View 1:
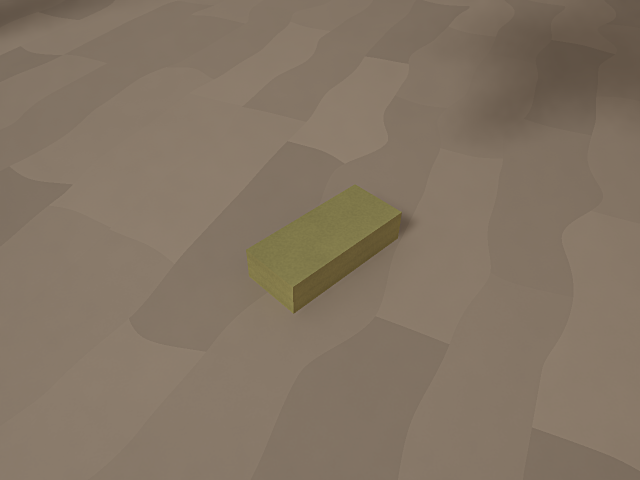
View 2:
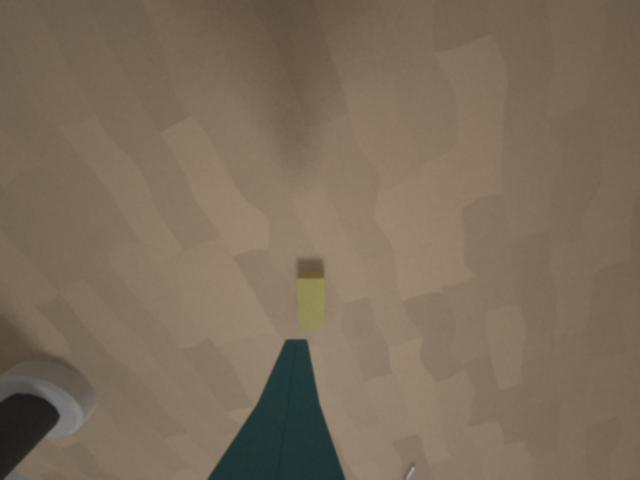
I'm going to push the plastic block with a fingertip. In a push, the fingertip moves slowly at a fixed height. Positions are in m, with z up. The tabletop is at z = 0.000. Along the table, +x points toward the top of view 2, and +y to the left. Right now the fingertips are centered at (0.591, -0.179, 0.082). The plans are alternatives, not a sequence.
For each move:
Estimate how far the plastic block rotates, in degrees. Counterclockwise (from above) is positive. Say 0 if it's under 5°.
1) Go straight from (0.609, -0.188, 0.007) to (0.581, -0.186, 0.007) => 0
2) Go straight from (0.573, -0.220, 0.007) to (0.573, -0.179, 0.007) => 41
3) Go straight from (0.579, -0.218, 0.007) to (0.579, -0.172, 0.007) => 52
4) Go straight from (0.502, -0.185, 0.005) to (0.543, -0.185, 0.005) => 0
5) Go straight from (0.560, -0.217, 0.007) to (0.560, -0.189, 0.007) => -15
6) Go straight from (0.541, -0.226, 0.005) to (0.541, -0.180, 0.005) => -35
